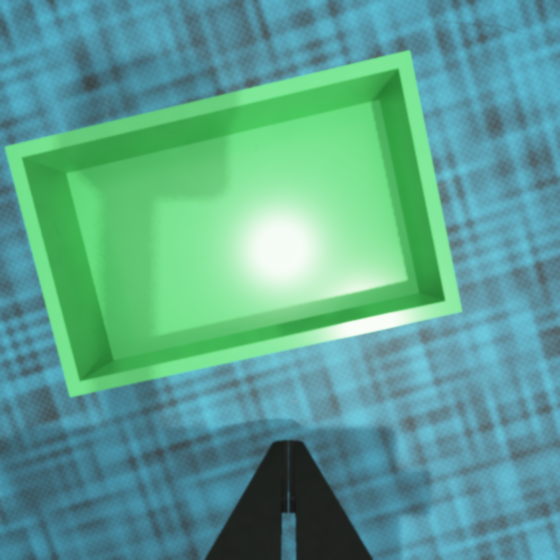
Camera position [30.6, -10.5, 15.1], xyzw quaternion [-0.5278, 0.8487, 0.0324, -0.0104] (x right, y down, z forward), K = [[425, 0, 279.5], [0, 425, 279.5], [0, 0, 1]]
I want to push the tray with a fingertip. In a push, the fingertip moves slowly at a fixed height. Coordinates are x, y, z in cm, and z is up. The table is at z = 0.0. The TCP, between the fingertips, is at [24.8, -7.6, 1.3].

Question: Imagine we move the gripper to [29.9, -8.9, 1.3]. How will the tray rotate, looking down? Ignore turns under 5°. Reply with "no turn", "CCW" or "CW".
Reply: no turn

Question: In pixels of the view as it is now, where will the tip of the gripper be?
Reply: [254, 293]

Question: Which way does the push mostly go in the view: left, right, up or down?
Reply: up

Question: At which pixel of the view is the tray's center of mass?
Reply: [241, 232]
